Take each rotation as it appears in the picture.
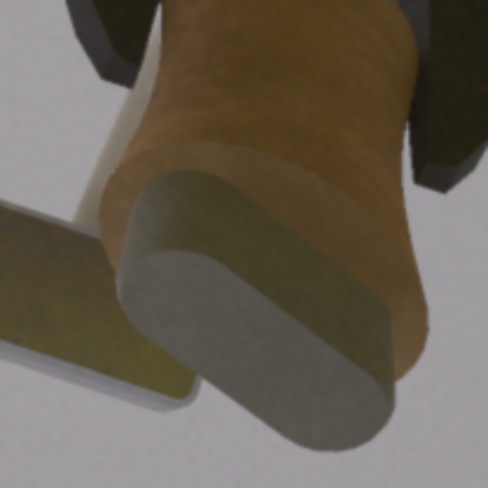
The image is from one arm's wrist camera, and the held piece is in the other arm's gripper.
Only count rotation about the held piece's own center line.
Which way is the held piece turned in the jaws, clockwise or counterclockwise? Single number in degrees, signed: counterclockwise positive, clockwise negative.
-22.1
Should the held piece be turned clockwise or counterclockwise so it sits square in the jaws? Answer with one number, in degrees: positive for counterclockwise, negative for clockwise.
22.1
